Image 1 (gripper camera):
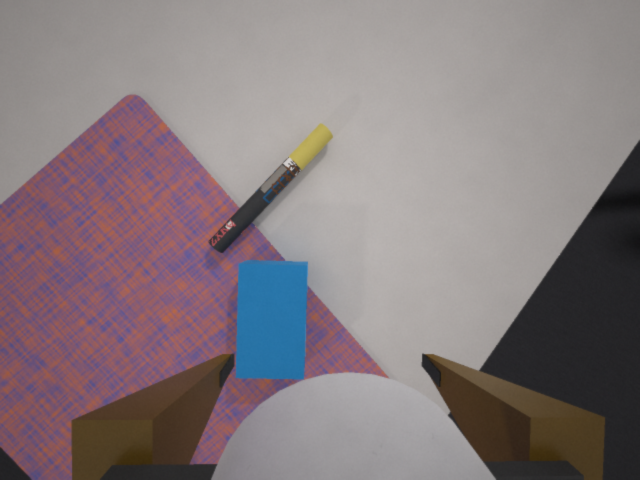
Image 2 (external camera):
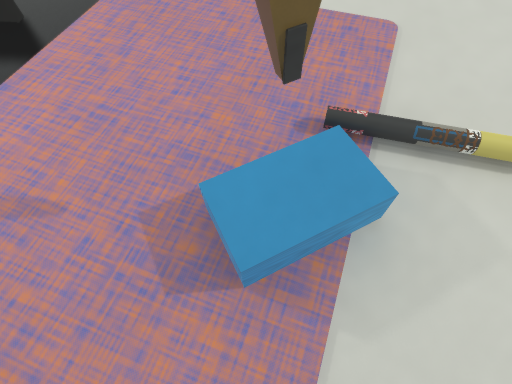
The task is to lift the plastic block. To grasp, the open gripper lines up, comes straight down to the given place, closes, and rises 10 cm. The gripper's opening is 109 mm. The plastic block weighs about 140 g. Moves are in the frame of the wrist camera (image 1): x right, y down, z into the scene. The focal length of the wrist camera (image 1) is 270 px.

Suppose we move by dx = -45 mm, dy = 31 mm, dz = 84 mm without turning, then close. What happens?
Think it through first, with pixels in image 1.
Open fingertips: (213, 352) and (336, 352)
Their height above the table: 7 mm
Way in: clear.
The fingers overlap it by 23 mm from their tips.
Width at the pads: 54 mm
Once gripped, the pads press on it head-on.
Weight: about 140 g
Center of mass: (274, 316), 35 mm horizontally from the middle of where it's gripped
The pads can hold that.
Answer: It's held firmly, and lifts cleanly.
